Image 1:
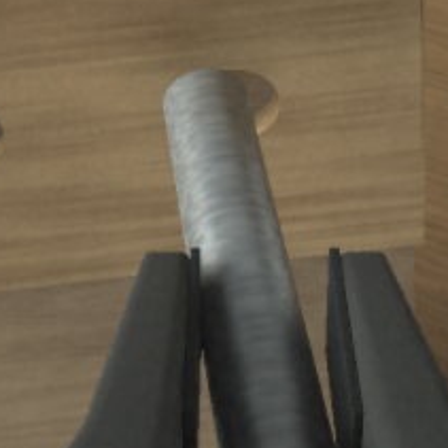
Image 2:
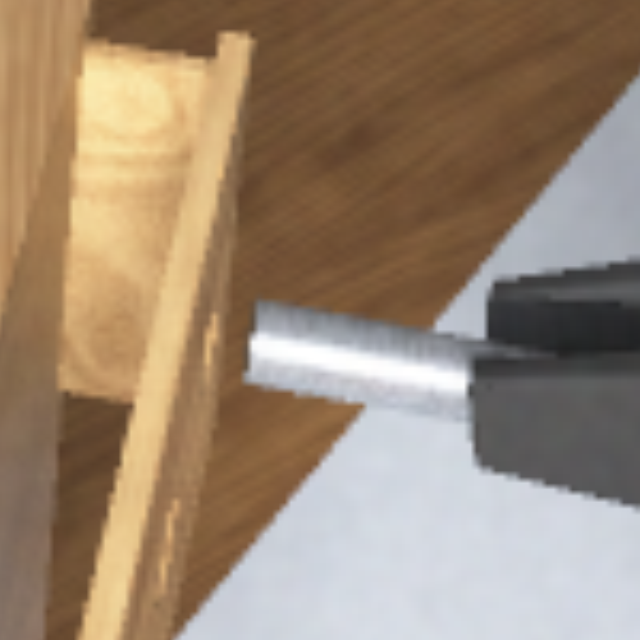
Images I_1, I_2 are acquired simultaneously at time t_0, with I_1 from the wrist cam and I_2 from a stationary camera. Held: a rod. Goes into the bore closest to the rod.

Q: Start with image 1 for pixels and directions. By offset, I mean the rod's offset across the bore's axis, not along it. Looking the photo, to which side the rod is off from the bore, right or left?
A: Left
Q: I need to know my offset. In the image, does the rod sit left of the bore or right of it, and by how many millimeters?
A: Left of it, 3.8 mm
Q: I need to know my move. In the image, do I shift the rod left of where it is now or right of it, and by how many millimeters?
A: Right of it, 3.8 mm
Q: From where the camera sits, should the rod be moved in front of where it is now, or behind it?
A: behind
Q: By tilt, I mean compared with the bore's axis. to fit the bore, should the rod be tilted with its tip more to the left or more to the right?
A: right
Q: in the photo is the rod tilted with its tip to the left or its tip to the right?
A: left
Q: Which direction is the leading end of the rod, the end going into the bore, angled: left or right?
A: left
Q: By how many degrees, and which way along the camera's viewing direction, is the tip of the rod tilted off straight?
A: 5° toward the camera
